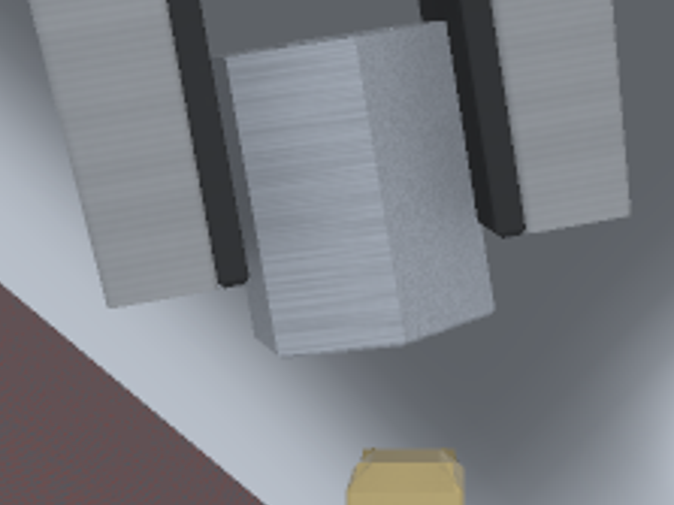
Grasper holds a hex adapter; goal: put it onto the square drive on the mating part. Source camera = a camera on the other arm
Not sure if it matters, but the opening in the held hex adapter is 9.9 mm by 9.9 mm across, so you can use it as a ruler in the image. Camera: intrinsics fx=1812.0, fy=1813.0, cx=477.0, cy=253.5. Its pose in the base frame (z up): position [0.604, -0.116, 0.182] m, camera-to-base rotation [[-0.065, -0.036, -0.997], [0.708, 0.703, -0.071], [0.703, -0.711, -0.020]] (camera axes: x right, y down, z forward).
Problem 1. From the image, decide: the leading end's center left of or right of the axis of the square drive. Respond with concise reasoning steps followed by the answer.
Leading end at x=373, y=327, square drive at x=406, y=455
Gap along the axis ≈ 10.7 mm
Pushed straight on, it lands at x=373, y=455
Its miss has a component of 32.9 px left
Scale that way ≈ 12.11 px/mm
Offset = 32.9 / 12.11 = 2.7 mm
Answer: Left
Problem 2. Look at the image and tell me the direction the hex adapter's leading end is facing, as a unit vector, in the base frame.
[-0.19, 0.78, -0.59]
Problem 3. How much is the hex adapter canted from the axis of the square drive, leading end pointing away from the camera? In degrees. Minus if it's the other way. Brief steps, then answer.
If it were straight, the hex adapter would be seen about 82° from end-on
It's seen about 80° from end-on
Its back end leans 82 - 80 = 2° towards the camera, so its leading end points away from the camera
Answer: 2
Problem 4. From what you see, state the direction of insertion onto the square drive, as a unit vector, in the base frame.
[-0.13, 0.69, -0.71]
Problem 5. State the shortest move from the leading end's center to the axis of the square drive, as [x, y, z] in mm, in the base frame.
[-0.2, 1.9, 1.9]
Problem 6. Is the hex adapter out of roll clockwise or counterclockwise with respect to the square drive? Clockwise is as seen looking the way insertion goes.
Clockwise
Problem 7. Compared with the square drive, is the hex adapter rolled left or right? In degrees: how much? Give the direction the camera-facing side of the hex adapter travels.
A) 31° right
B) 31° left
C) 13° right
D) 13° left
D
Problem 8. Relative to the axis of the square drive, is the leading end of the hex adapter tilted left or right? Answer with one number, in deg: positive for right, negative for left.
9
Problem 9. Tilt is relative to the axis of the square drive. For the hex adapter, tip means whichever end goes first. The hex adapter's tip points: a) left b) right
b
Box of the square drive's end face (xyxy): [356, 446, 454, 465]
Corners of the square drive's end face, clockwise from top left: x=362, y=446, x=454, y=446, x=453, y=465, x=356, y=465
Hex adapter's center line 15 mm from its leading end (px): x=342, y=147
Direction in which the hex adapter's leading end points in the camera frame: [0.15, 0.98, 0.15]
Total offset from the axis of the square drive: 2.7 mm
